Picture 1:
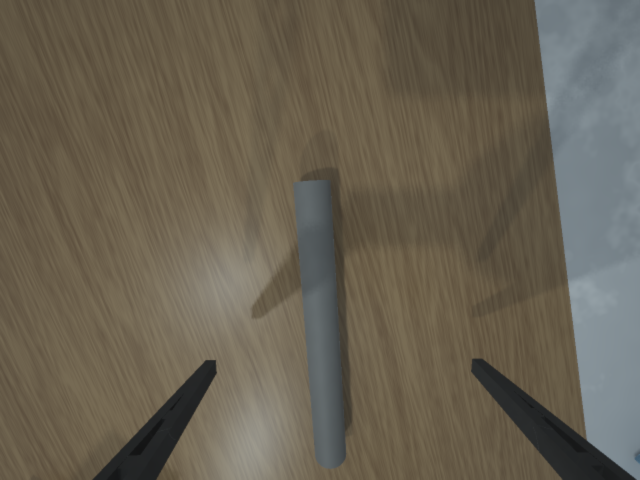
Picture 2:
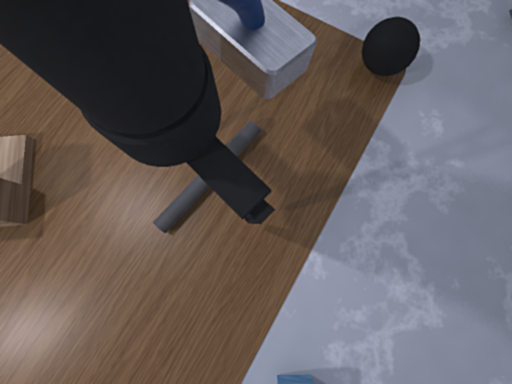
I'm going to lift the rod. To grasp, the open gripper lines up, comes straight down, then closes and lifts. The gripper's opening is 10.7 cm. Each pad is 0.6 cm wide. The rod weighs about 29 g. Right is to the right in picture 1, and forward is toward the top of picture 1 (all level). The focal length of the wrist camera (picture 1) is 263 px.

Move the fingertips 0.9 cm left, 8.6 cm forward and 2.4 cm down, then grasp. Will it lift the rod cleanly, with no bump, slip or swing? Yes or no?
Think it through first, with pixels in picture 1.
Open fingertips: [205, 161] and [440, 159]
Their height above the table: 0.7 cm
Way in: clear.
Between the pads: nothing. They close 0.6 cm to the side of it.
Answer: No
